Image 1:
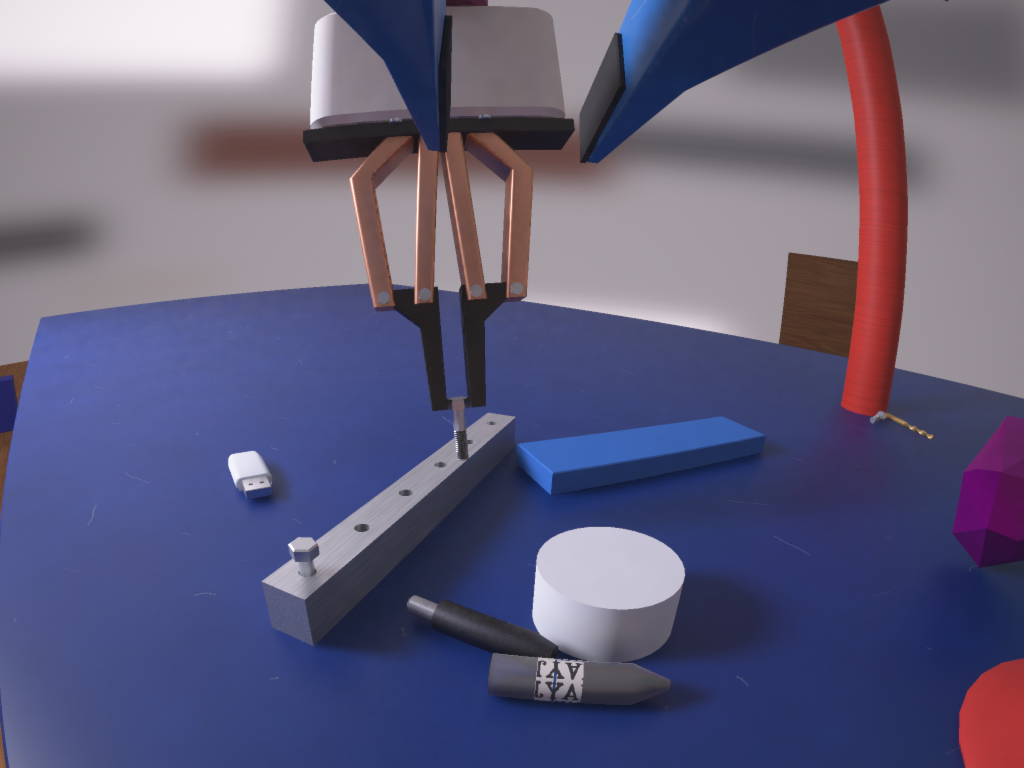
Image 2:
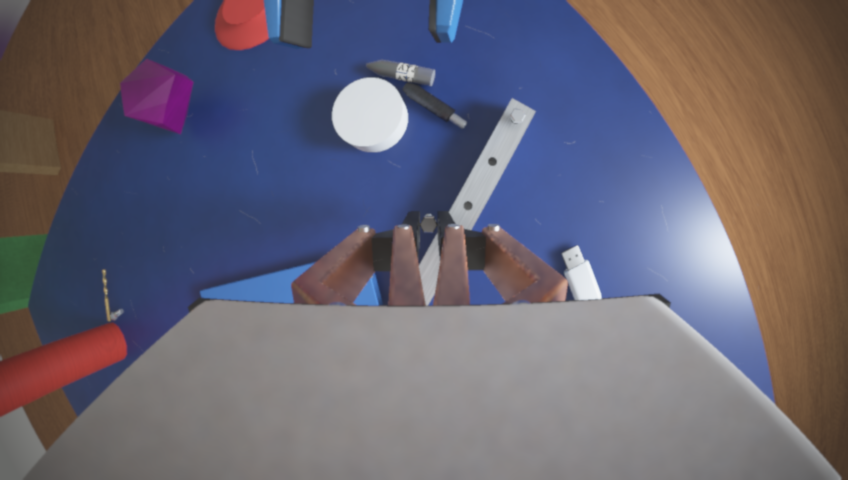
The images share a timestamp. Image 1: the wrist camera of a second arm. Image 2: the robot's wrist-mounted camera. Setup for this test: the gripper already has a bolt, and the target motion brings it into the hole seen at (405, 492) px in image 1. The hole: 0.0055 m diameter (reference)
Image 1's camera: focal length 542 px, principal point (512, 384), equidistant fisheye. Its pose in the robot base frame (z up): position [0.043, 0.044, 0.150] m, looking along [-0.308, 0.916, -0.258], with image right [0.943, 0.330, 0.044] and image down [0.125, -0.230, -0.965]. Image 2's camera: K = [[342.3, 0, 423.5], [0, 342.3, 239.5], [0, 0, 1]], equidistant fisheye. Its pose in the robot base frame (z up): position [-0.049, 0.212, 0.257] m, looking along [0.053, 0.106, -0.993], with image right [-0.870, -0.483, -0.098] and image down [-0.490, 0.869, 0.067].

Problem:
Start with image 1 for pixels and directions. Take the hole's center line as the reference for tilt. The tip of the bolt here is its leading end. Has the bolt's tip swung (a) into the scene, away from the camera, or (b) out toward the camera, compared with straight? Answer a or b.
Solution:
b
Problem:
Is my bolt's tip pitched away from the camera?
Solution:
No.
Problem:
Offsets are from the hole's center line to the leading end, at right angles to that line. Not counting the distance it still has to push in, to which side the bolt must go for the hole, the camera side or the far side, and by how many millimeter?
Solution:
To the camera side, 8.0 mm.
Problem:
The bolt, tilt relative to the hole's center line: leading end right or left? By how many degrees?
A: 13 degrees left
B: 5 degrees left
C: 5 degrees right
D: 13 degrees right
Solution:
C
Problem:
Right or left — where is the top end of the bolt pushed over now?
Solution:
It is pushed over to the left.
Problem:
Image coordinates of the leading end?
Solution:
(462, 459)
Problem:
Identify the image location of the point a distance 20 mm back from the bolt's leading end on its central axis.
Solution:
(458, 408)
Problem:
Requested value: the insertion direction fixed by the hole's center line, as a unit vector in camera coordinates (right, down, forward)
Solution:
[-0.04, 0.97, 0.26]
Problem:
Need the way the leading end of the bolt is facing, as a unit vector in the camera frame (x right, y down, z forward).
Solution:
[0.06, 0.99, 0.14]
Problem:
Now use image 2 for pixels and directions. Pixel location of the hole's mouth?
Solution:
(468, 205)
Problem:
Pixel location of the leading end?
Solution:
(428, 218)
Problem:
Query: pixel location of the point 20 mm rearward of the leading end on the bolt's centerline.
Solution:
(428, 223)
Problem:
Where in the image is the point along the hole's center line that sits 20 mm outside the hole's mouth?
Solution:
(469, 204)
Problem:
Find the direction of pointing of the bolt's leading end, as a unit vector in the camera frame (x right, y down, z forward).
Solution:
[0.01, -0.20, 0.98]
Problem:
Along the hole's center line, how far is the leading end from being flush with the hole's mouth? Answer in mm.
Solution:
10.6 mm
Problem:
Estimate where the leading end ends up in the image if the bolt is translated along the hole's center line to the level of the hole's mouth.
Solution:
(430, 218)
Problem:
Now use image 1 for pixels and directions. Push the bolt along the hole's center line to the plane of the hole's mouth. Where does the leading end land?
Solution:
(462, 483)
